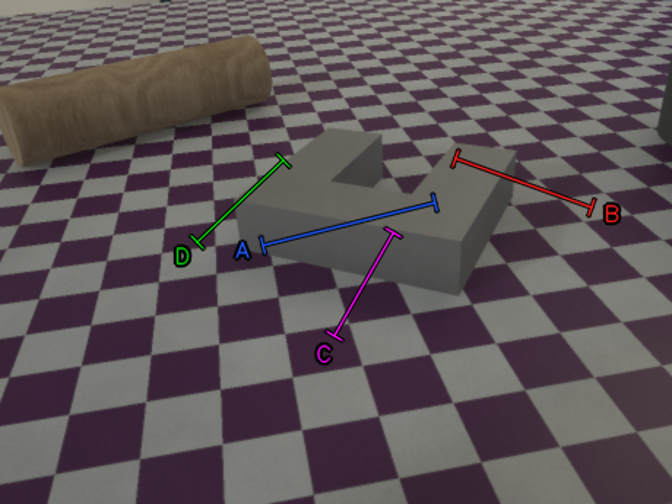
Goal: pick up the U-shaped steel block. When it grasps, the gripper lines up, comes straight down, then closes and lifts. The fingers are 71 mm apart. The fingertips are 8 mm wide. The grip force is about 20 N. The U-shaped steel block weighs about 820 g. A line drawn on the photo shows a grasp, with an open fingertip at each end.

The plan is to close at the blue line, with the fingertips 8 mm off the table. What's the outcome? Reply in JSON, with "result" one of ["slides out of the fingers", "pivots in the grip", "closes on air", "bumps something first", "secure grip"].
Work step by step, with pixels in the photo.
Open fingertips: [263, 245] and [434, 202]
Way in: a finger hits the U-shaped steel block at [441, 176].
Answer: {"result": "bumps something first"}
